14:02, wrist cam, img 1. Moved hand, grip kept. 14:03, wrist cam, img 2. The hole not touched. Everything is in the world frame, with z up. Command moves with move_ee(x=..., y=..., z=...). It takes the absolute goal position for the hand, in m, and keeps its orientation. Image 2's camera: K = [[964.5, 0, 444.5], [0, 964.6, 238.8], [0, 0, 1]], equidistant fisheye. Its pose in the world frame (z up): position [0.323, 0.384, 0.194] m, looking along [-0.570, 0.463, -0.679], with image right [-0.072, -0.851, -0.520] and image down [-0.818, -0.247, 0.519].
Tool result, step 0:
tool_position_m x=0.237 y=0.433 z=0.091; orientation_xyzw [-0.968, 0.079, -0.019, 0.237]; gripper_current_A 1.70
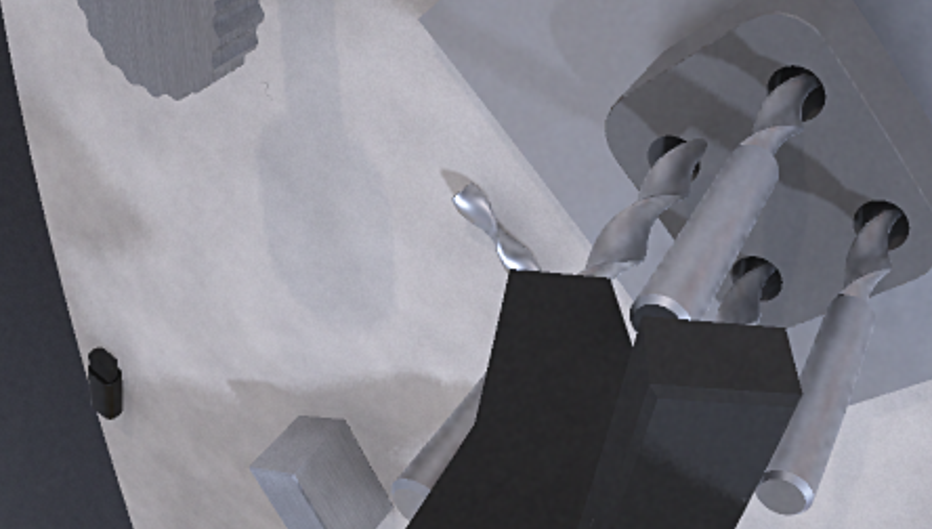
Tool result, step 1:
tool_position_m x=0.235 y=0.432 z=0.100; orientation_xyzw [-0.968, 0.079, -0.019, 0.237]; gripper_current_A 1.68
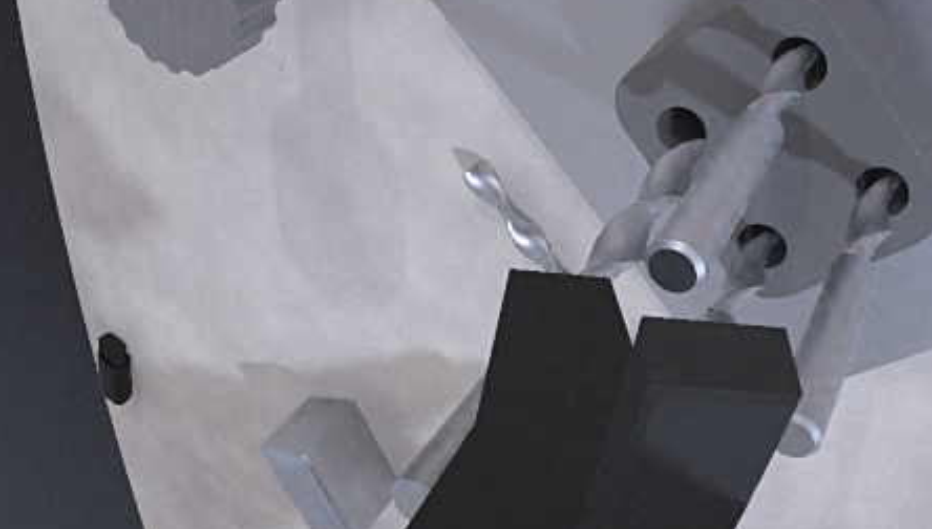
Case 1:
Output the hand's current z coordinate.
0.100 m
